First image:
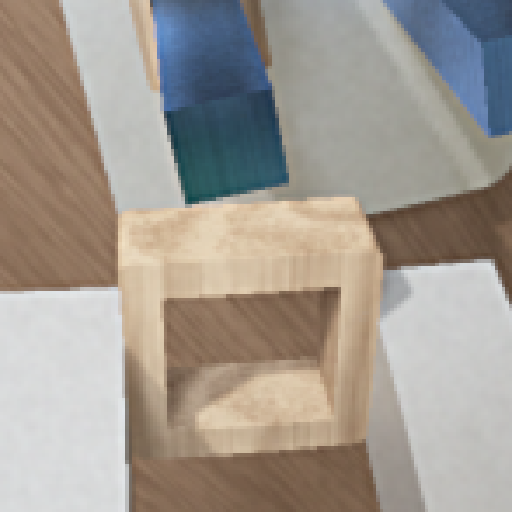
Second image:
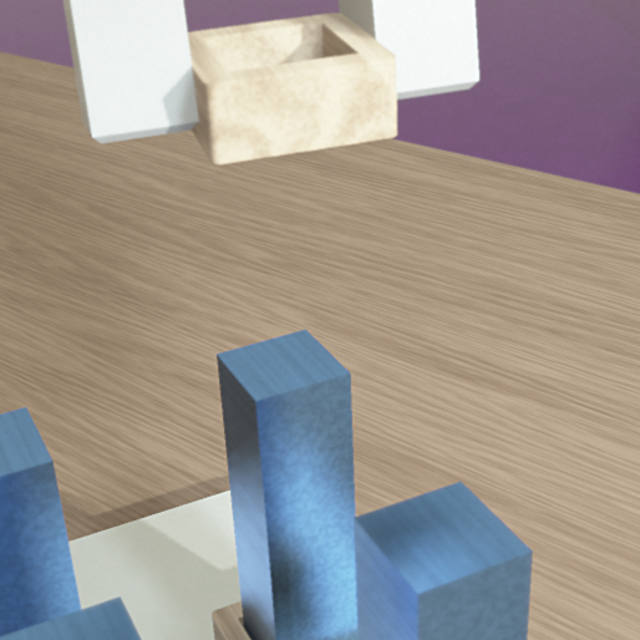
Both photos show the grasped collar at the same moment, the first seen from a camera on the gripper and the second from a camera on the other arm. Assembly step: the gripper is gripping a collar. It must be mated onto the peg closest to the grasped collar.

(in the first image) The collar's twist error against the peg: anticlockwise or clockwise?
The twist error is clockwise.
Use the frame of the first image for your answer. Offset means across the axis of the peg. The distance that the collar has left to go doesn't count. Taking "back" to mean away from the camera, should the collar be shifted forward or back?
back
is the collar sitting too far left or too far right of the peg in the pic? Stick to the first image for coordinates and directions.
too far left
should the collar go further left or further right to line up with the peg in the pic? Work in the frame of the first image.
further right
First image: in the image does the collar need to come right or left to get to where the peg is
right
